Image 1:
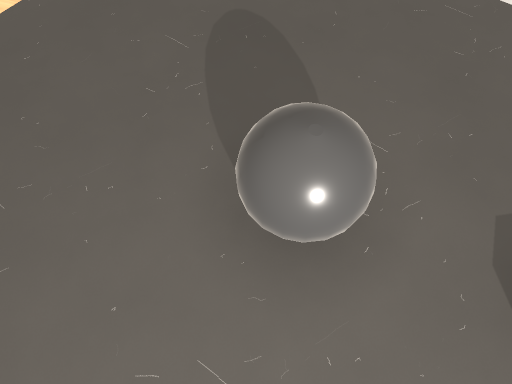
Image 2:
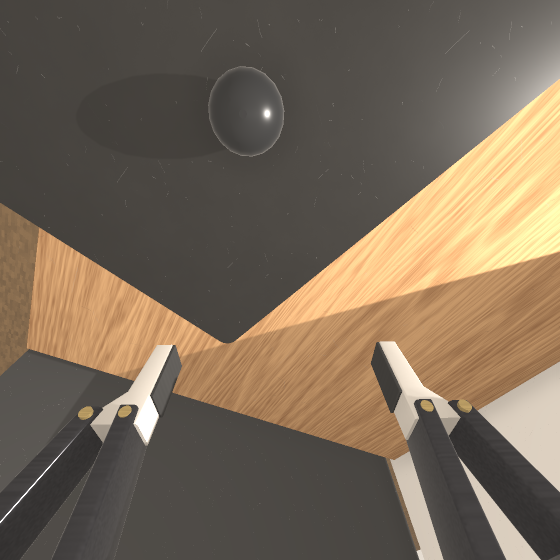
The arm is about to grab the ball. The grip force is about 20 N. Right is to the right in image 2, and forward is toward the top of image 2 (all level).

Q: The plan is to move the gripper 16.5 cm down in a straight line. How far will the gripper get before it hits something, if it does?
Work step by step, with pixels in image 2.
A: Path of the gripper's tip: (276, 354) to (275, 236)
Height above the table: 20.8 cm to 4.2 cm
Nothing is in the way.
Answer: All the way
